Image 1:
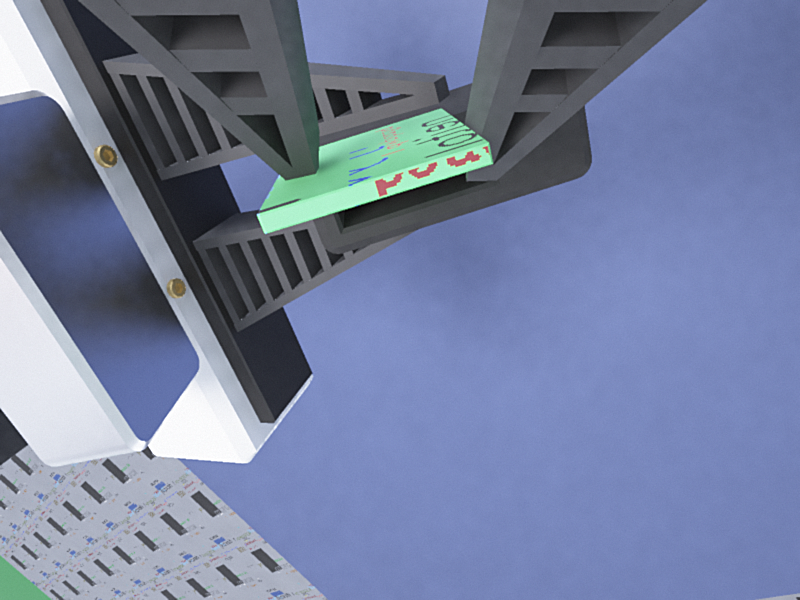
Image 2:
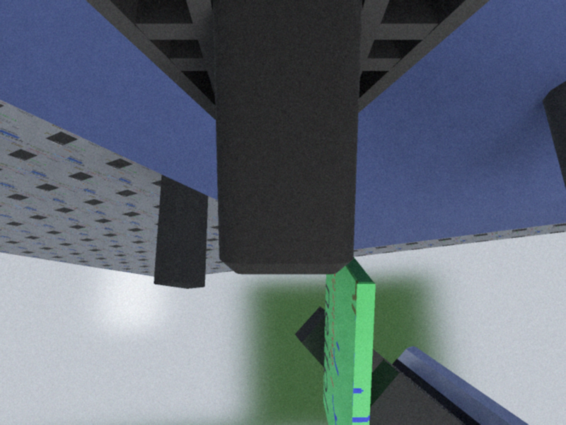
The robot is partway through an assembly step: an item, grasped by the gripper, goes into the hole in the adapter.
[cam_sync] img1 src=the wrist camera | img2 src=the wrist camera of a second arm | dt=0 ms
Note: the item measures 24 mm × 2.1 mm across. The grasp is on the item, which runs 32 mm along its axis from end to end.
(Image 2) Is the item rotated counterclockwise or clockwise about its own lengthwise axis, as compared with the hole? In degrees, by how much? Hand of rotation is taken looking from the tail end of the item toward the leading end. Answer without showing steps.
1 deg clockwise
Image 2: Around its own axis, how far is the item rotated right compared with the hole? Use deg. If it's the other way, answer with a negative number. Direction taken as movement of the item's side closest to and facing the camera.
1
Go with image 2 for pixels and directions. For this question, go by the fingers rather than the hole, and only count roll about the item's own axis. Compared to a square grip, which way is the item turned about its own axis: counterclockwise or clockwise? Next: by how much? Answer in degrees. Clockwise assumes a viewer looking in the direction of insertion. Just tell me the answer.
16 deg counterclockwise
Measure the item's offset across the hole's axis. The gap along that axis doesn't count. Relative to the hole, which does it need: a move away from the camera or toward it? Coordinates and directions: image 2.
away
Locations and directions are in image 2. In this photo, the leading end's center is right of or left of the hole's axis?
right
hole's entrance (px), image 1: [415, 194]
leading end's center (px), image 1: [366, 139]
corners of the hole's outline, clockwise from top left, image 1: [335, 208], [489, 158], [494, 181], [343, 229]
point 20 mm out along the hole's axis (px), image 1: [431, 233]
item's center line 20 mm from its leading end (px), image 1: [370, 165]
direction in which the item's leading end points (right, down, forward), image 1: [-0.06, -0.43, 0.90]
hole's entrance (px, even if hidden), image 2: [272, 243]
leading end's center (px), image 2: [346, 254]
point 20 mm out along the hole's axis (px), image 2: [273, 361]
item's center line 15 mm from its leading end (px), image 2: [343, 350]
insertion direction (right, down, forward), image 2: [0.00, -0.99, -0.17]
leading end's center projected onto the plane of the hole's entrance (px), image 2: [346, 250]
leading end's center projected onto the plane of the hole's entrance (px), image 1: [366, 138]
